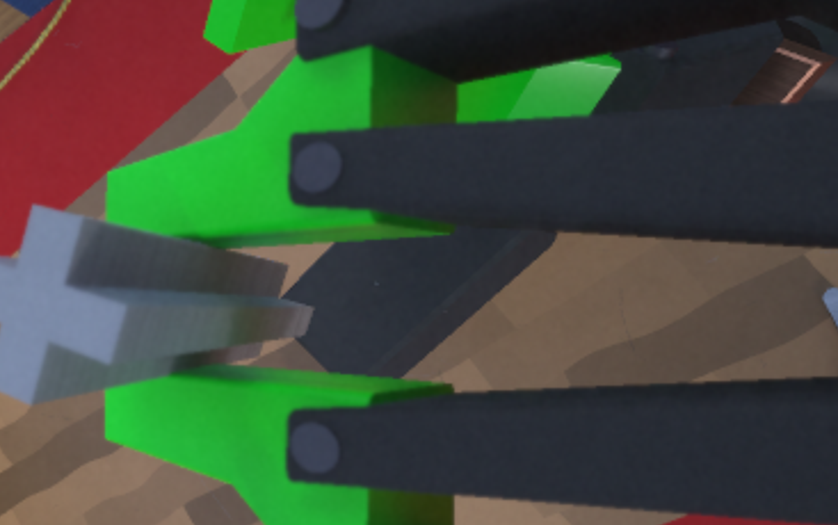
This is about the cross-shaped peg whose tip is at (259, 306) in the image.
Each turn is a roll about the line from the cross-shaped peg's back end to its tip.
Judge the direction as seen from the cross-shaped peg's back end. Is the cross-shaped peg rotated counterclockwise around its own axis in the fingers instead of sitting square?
no
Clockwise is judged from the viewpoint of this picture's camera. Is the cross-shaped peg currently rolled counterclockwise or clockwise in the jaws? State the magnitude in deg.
clockwise, 16.7°
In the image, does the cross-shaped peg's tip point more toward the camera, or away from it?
away
